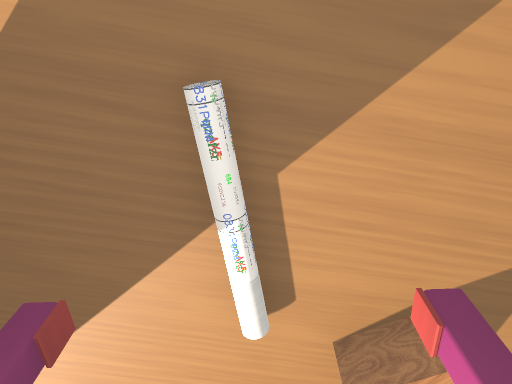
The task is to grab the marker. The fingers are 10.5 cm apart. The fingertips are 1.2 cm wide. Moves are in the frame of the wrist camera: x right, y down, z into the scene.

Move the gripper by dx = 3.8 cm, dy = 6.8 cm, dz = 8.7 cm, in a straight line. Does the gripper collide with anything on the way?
Yes

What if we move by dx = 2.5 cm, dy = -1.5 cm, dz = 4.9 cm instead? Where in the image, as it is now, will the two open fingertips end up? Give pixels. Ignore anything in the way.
[184, 243] and [418, 234]

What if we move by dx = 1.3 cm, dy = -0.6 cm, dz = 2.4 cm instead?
[139, 276] and [417, 266]
